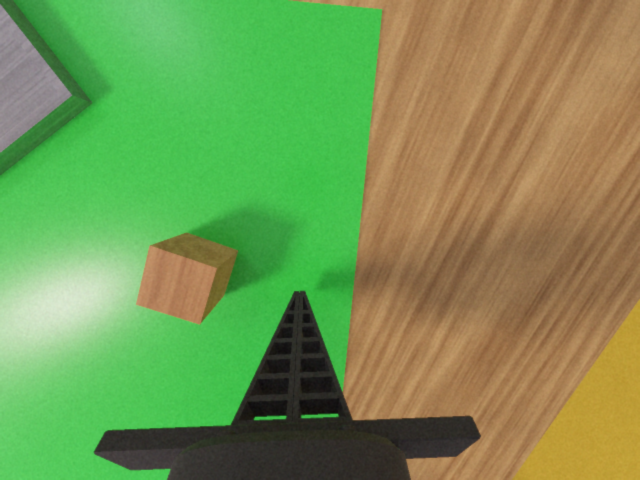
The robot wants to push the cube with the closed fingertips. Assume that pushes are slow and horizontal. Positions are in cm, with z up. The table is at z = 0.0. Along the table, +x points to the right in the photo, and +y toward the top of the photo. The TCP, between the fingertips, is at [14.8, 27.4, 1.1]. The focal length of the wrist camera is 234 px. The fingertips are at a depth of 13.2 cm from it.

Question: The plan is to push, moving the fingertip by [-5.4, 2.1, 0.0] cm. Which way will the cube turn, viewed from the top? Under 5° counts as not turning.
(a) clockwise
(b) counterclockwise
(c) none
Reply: b

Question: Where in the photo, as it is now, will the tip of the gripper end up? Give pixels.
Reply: [198, 262]
